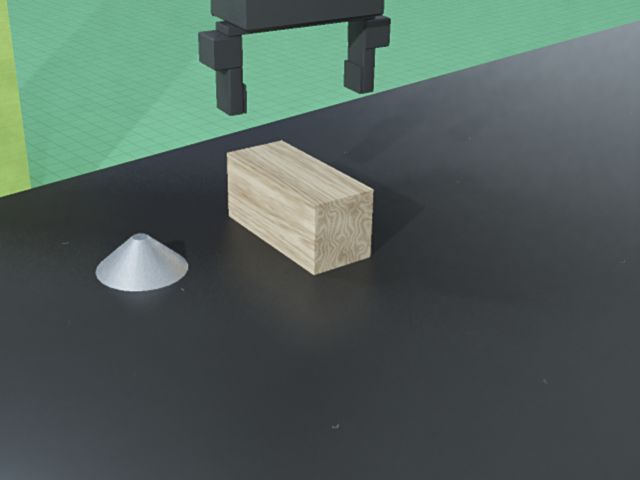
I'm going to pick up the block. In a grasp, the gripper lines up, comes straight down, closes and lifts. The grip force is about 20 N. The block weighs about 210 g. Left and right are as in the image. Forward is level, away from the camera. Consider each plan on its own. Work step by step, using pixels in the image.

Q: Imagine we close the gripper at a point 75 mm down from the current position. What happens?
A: Open fingertips: [242, 204] and [348, 181]
Their height above the table: 38 mm
Way in: clear.
The fingers overlap it by 18 mm from their tips.
Width at the pads: 53 mm
Once gripped, the pads press on it head-on.
Weight: about 210 g
Center of mass: [296, 203], 1 mm horizontally from the middle of where it's gripped
The pads can hold that.
Answer: It's held firmly, and lifts cleanly.

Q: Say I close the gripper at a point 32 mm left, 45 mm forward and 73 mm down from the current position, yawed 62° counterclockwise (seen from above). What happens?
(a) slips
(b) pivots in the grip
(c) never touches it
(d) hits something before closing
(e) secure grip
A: Open fingertips: [258, 146] and [259, 190]
Their height above the table: 40 mm
Way in: a finger hits the block at [261, 171].
Answer: d
